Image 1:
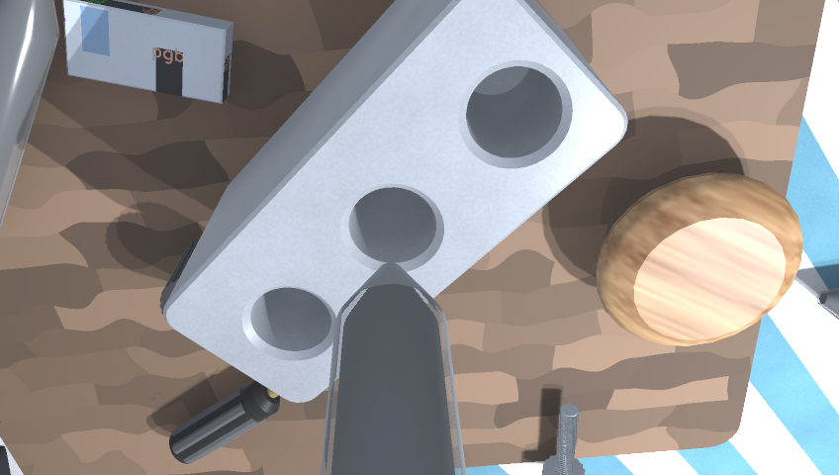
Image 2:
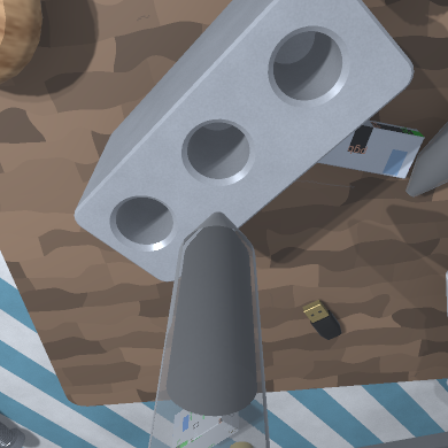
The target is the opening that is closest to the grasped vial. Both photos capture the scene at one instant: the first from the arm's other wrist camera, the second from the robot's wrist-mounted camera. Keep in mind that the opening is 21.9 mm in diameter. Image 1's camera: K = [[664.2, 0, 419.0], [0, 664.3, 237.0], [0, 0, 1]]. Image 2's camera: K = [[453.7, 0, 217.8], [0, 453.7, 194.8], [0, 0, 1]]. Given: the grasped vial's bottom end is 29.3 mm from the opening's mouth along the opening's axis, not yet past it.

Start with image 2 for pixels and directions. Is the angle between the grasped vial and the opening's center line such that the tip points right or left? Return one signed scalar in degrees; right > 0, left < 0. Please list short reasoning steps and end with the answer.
Tip at (218, 218)
50 mm back along its center line: (212, 354)
If it were straight, that would be at (221, 355)
The difference has a component of 8.1 px left
At about 4.88 px/mm, that's 8.1 / 4.88 = 1.7 mm
Its back end leans asin(1.7 / 50) = 2° that way, so its tip points right
So: 2
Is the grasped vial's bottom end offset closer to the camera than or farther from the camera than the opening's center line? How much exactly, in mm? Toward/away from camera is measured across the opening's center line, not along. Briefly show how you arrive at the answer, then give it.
Image 2: tip at (218, 218), opening at (218, 154)
Image 1: tip at (390, 272), opening at (392, 230)
Let g be the gap along the axis, d the offset away from image 2's camera, and s the offset to the right in image 2
s ≈ -0.6 mm
In image 2 it looks 19.3 mm out along the axis: 0.44 g + 0.9 d = 19.3
In image 1 it looks 8.7 mm out along the axis: 0.51 g - 0.86 d + 0.07 s = 8.7
Solving: g = 29.2 mm, d = 7.2 mm
So: 7.2 mm farther
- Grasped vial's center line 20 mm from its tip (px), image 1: (391, 336)
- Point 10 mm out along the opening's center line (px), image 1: (391, 251)
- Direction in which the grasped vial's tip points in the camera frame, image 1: [-0.04, -0.52, 0.85]
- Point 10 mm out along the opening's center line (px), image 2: (218, 167)
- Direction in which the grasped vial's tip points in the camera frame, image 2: [0.02, -0.51, 0.86]
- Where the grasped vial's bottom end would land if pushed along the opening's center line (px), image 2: (217, 172)
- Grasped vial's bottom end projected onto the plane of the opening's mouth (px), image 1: (393, 204)
